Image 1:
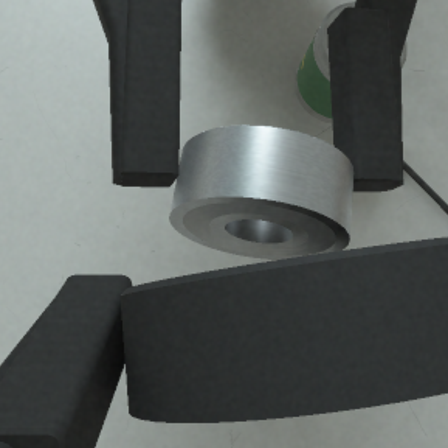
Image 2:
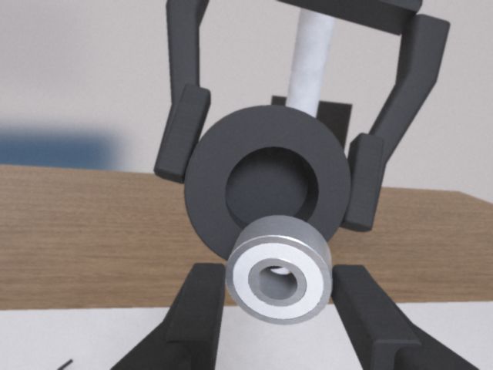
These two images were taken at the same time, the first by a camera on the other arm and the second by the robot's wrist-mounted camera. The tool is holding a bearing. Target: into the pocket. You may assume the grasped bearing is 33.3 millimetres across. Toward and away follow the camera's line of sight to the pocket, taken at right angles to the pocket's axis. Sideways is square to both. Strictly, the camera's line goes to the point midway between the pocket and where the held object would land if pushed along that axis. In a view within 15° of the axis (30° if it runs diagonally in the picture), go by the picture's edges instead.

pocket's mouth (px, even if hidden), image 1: [313, 264]
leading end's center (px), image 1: [258, 231]
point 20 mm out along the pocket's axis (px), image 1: [294, 137]
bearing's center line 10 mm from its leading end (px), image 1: [265, 181]
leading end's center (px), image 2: [281, 258]
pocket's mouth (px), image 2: [272, 194]
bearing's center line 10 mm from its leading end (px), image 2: [278, 276]
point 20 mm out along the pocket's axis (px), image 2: [284, 210]
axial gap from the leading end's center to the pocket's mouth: 7.8 mm
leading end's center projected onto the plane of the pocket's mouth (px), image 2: [277, 249]
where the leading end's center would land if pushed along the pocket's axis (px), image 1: [264, 275]

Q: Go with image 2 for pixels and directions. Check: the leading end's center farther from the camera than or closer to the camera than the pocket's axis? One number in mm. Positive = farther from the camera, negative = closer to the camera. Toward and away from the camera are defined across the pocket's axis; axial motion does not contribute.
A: +19.3

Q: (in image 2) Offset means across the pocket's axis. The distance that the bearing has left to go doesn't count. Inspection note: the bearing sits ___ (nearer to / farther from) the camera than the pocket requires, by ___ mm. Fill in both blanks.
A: Farther from, 19.3 mm

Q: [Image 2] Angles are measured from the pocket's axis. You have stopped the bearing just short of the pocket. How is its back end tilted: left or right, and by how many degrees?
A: Left, 20°
